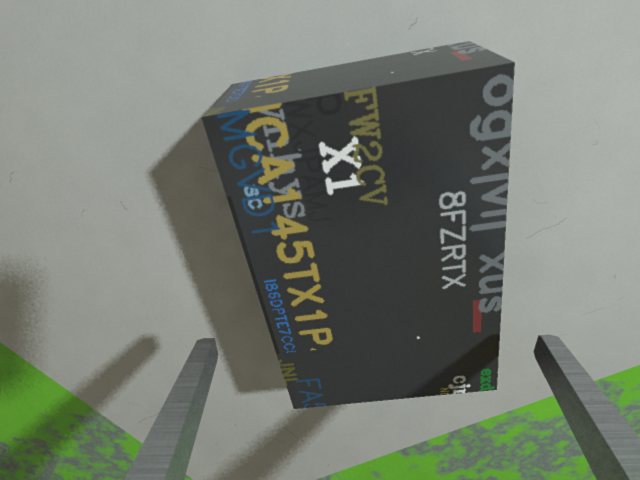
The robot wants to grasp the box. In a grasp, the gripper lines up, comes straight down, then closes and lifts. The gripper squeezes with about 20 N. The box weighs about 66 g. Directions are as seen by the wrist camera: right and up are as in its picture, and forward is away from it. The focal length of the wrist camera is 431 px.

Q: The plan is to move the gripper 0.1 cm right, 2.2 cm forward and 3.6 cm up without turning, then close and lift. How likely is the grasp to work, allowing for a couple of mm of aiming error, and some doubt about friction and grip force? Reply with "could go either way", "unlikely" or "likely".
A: likely

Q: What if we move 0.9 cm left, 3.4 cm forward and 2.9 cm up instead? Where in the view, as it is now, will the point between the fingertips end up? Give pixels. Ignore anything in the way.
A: [338, 242]

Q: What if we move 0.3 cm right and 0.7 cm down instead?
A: [384, 368]

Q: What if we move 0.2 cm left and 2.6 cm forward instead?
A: [358, 326]
